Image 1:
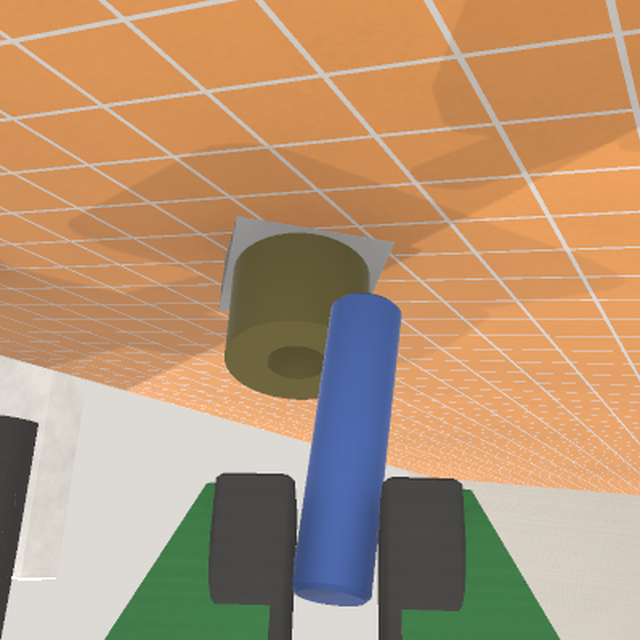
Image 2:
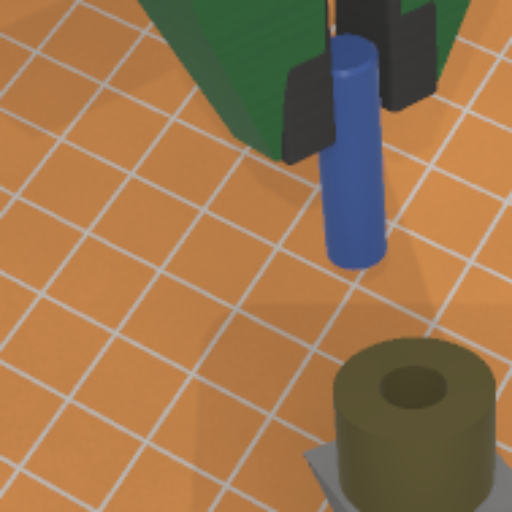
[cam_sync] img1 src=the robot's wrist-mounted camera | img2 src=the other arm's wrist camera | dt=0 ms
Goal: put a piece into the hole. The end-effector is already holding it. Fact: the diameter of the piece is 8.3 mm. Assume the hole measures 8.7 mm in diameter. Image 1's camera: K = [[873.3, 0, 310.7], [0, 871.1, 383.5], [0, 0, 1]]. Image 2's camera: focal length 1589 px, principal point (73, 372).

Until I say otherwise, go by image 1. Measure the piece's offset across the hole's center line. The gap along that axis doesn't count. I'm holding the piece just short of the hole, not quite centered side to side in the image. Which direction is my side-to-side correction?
Leftward.
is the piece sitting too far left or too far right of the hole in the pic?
too far right
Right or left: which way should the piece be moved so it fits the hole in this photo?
left
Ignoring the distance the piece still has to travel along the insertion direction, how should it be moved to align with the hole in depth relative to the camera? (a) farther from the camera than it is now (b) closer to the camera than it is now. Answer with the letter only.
a
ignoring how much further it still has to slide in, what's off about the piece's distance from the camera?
it's too close
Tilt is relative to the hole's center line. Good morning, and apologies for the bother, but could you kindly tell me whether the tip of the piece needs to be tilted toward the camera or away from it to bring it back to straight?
Away
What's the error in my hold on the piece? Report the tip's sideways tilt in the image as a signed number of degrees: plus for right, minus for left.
5.7°
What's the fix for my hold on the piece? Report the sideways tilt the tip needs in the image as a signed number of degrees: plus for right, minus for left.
-5.7°
